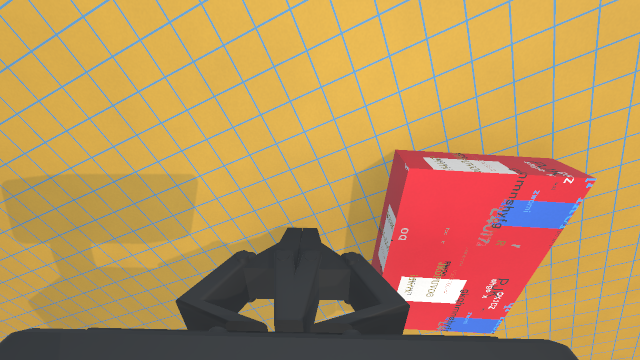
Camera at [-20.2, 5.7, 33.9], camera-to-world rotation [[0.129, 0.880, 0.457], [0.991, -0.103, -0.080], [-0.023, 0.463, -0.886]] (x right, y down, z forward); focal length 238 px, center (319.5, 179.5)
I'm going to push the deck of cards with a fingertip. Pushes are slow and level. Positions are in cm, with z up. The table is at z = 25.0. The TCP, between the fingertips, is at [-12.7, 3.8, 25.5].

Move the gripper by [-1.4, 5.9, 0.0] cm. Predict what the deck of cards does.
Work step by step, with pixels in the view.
The push goes from [302, 242] to [438, 204].
In the view, it goes mostly right.
The center of mass is at [450, 252]. Projected to the push's height, it's at [446, 247].
The push's line passes above the center of mass.
Pushing right, above the center of mass, turns it clockwise.
Answer: It slides, and turns clockwise by about 30° (seen from above).
